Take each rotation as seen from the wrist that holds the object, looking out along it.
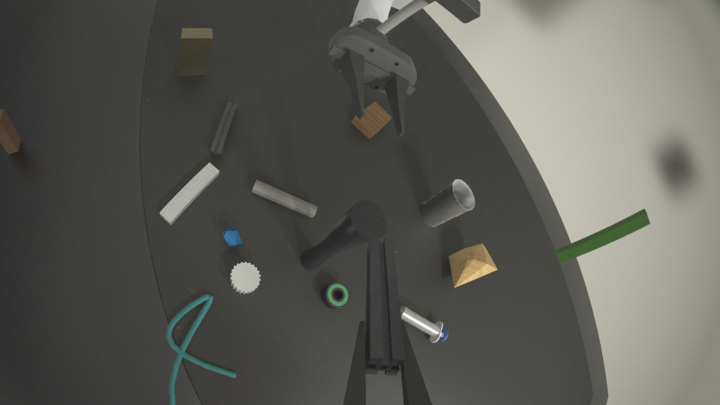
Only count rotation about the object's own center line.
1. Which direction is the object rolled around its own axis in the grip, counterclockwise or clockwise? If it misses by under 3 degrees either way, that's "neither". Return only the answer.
Clockwise
